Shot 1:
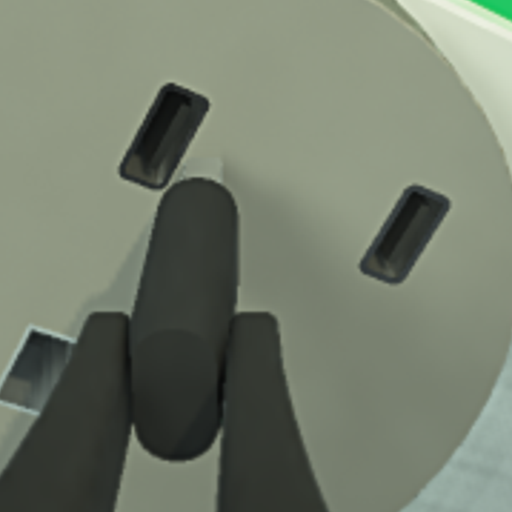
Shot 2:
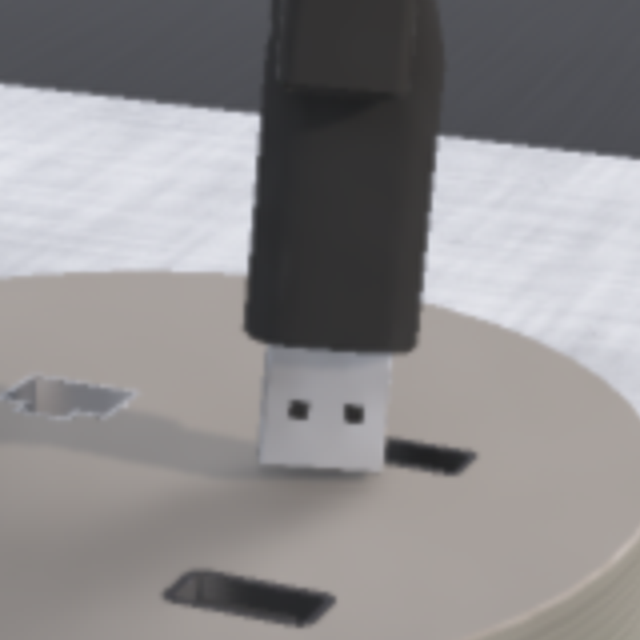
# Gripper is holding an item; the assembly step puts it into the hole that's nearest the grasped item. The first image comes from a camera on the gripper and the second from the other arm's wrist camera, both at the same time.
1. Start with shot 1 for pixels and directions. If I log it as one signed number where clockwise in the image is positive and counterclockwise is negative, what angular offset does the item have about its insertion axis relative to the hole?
-28°
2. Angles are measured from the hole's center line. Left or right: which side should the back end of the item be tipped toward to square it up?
Right
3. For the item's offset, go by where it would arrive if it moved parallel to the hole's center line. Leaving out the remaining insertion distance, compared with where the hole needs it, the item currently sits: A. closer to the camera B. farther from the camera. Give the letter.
B
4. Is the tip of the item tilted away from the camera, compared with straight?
Yes
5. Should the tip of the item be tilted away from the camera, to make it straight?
No
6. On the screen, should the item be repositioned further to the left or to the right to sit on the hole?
It should be repositioned further to the left.
